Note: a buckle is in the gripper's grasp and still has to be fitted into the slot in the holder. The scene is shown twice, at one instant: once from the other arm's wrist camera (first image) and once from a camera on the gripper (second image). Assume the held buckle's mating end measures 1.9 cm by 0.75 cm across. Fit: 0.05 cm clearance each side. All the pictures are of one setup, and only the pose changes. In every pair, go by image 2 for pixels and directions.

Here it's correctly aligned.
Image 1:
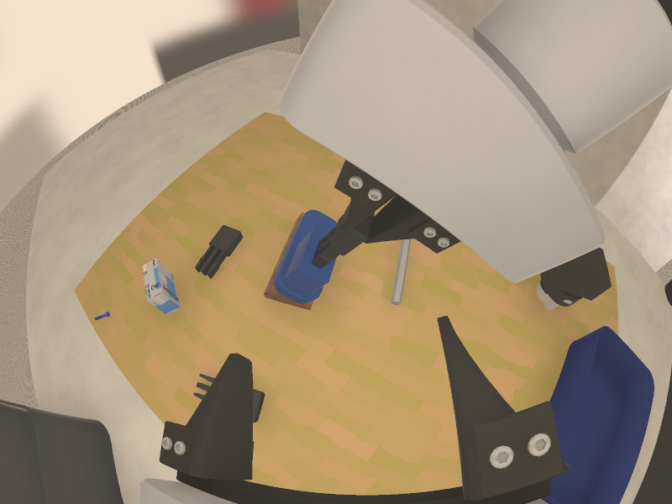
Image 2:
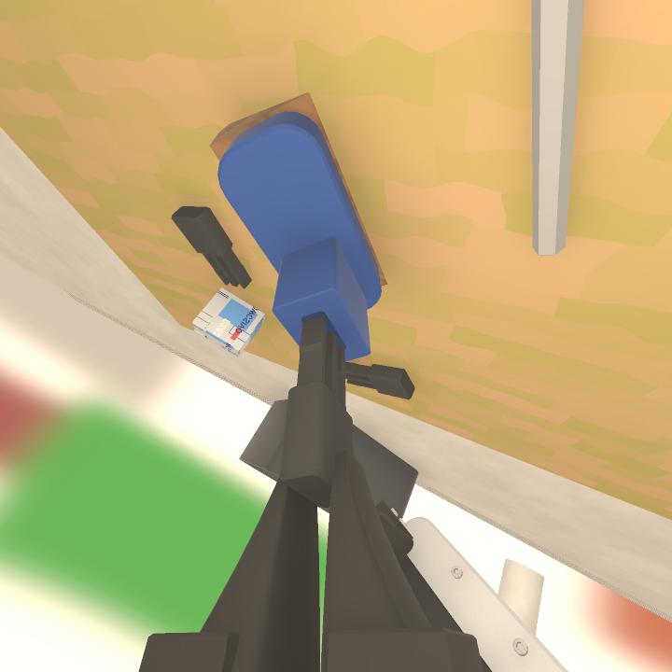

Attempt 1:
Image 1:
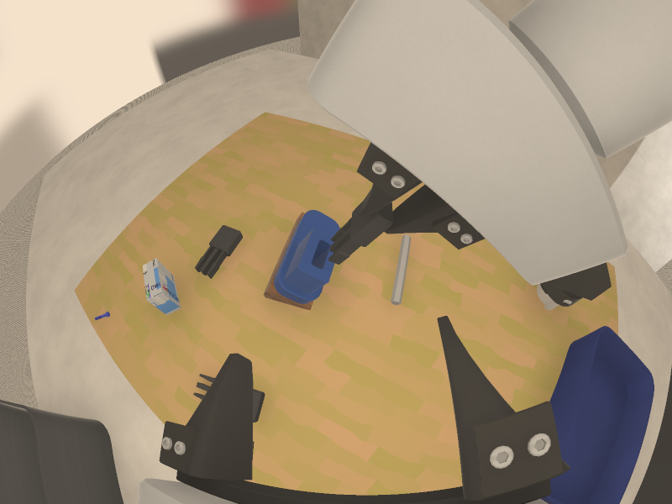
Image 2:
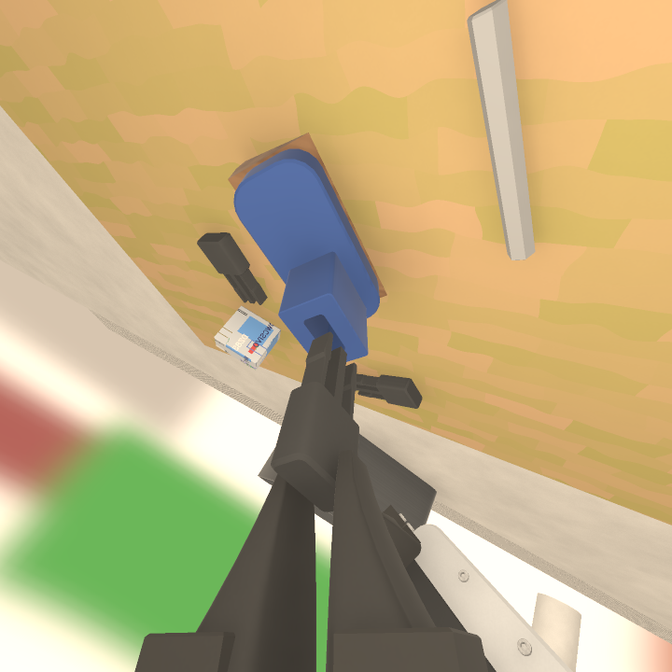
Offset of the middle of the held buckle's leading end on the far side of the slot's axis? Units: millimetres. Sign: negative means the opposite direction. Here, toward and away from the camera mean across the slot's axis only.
-2.2
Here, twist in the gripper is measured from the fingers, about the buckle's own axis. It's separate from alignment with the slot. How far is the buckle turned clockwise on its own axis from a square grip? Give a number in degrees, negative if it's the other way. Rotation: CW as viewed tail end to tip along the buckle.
-10.3
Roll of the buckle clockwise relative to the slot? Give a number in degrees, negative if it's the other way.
-7.2
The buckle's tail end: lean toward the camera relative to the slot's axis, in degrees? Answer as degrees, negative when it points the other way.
6.6
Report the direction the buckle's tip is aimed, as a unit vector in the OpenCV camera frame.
[0.10, -0.59, 0.81]
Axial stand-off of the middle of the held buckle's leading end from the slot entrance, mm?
10.8 mm

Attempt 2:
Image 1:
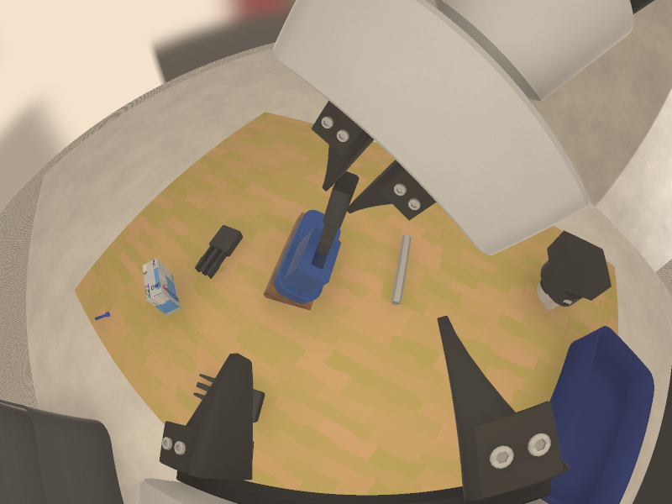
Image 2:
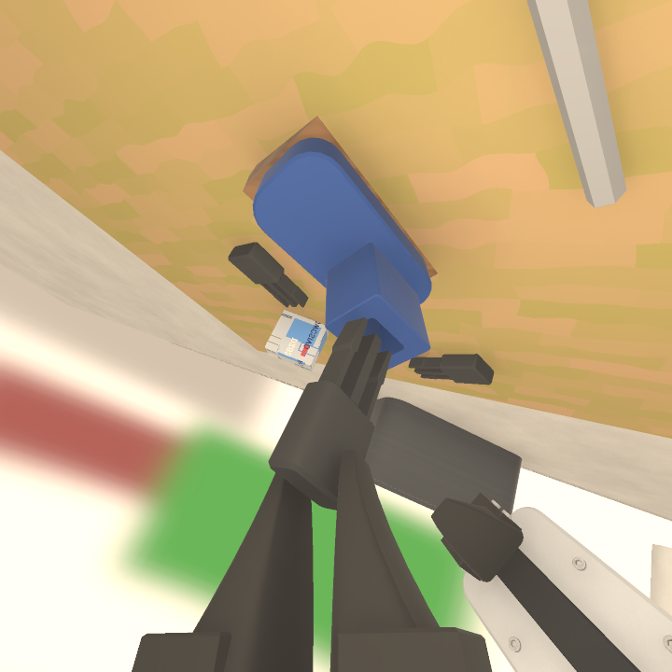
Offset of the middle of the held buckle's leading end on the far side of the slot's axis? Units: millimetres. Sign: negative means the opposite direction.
-4.7
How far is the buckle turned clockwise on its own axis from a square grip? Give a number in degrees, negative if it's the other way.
-11.5
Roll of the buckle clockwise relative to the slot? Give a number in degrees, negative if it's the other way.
4.0
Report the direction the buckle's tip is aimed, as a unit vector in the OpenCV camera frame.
[0.35, -0.71, 0.61]
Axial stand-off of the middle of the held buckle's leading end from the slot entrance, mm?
3.7 mm

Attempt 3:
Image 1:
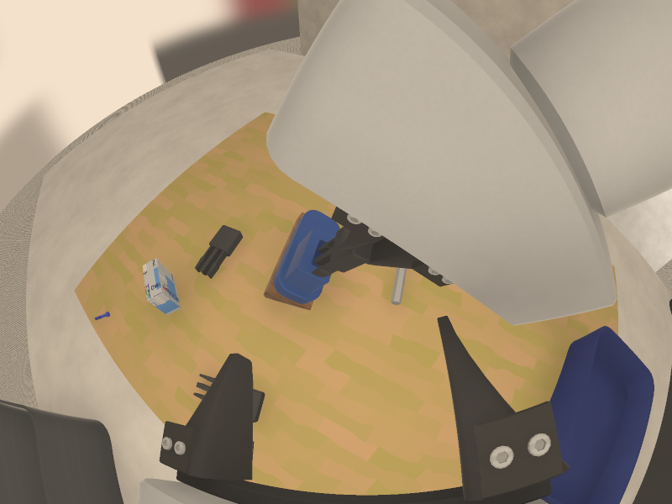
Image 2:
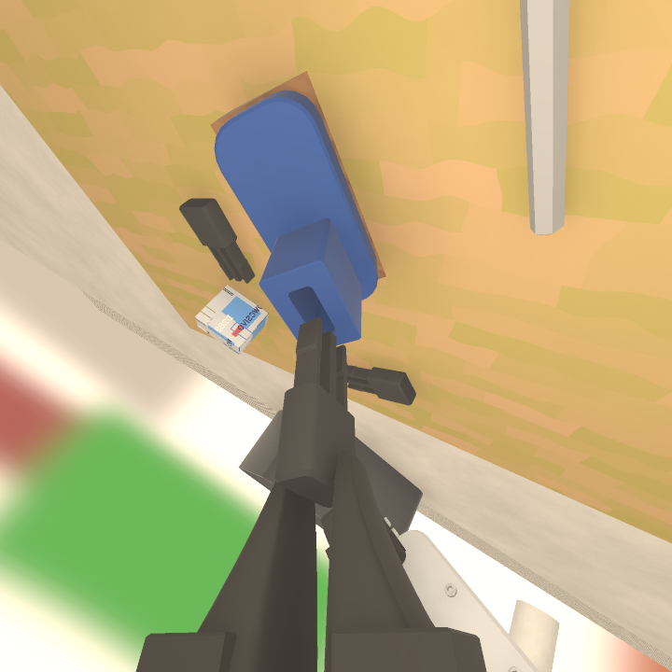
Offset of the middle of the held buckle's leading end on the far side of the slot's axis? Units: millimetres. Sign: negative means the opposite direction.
6.5
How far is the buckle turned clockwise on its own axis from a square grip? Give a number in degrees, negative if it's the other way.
-7.3
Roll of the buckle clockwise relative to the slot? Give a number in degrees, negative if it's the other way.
-7.3
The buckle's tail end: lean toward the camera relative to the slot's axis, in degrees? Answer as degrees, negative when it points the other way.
-3.2
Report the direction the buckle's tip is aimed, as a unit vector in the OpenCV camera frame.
[0.00, -0.73, 0.68]
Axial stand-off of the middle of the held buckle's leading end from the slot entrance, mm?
3.4 mm
